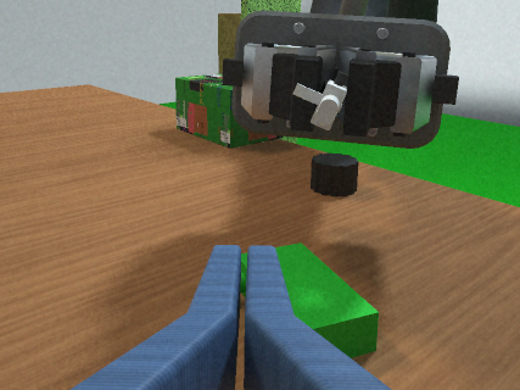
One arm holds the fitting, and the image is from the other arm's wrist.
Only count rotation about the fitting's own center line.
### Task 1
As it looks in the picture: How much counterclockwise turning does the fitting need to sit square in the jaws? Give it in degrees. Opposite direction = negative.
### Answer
+19

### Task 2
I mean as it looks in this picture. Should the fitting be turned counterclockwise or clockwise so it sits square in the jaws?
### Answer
counterclockwise

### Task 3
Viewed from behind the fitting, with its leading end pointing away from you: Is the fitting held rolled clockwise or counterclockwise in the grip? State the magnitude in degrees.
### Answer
counterclockwise, 19°
